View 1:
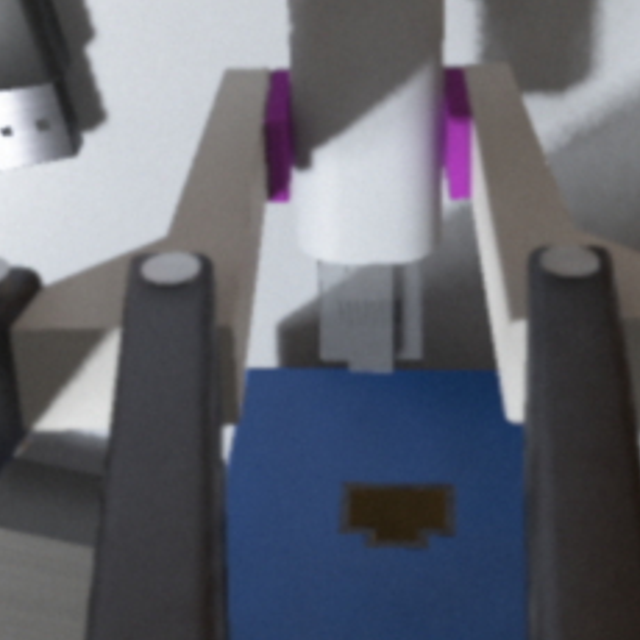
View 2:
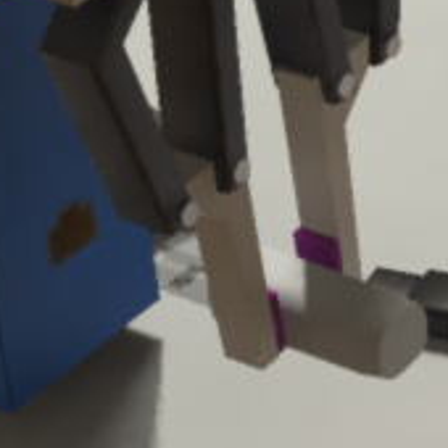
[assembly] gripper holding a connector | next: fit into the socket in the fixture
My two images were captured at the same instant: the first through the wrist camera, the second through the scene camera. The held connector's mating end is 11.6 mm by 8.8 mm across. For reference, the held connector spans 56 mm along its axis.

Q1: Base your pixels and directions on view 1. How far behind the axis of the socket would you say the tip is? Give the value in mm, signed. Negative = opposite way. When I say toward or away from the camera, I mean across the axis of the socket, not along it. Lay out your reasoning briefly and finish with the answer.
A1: View 1: tip at (370, 344), socket at (396, 508)
View 2: tip at (174, 260), socket at (71, 234)
Let g be the gap along the axis, d the offset away from view 1's camera, and s the offset to the right in view 1
s ≈ -2.9 mm
In view 1 it looks 18.4 mm out along the axis: 0.75 g + 0.66 d + 0.01 s = 18.4
In view 2 it looks -2.0 mm across the axis (down is positive): 0.71 d + 0.7 s = -2.0
Solving: g = 24.5 mm, d = 0.0 mm
=> 0.0
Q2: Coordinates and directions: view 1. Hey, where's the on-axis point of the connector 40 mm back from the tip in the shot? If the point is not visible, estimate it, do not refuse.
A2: (366, 30)
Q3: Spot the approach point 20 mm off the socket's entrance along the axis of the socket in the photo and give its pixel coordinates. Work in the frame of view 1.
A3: (395, 375)
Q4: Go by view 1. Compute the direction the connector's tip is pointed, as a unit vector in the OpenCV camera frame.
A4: [0.01, 0.92, 0.38]
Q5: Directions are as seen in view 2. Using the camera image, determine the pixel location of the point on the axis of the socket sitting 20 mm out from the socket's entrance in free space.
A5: (148, 261)
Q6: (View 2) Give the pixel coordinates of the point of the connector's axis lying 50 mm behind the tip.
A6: (377, 332)
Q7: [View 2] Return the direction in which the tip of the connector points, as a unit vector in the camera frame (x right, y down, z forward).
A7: [-0.82, -0.27, 0.50]
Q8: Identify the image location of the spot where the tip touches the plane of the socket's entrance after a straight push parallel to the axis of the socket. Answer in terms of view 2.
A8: (81, 227)
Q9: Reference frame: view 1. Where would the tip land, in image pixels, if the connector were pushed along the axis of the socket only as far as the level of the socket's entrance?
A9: (373, 508)
